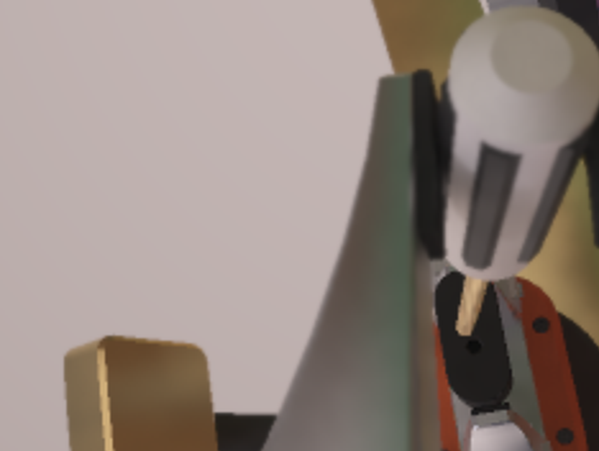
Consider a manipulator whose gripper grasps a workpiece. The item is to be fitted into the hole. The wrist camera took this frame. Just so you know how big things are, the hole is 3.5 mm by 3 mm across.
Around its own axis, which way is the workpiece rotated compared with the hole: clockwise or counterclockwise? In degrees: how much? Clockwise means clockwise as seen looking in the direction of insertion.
Can't tell exactly from this view: probably between 38° clockwise and 4° counterclockwise. A closer look or another angle would help.
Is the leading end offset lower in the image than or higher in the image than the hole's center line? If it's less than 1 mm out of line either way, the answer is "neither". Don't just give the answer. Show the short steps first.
Leading end at (464, 328), hole at (474, 346)
Gap along the axis ≈ 37.2 mm
Pushed straight in, it lands at (476, 356)
Its miss has a component of 10.5 px toward the bottom of the picture
Scale that way ≈ 4.49 px/mm
Offset = 10.5 / 4.49 = 2.3 mm
So: lower
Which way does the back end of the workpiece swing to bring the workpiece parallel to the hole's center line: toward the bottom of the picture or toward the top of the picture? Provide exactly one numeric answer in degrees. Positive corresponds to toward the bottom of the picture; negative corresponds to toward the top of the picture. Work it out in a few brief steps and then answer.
Leading end at (464, 328)
50 mm back along its center line: (482, 258)
If it were straight, that would be at (439, 265)
The difference has a component of 7.7 px toward the top of the picture
At about 7.22 px/mm, that's 7.7 / 7.22 = 1.1 mm
Its back end leans asin(1.1 / 50) = 1° that way, so its leading end points toward the bottom of the picture
So: 1
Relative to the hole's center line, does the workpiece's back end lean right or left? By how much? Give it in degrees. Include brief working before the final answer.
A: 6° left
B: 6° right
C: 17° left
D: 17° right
Leading end at (464, 328)
50 mm back along its center line: (482, 258)
If it were straight, that would be at (439, 265)
The difference has a component of 42.6 px right
At about 7.61 px/mm, that's 42.6 / 7.61 = 5.6 mm
Its back end leans asin(5.6 / 50) = 6° that way, so its leading end points left
So: B
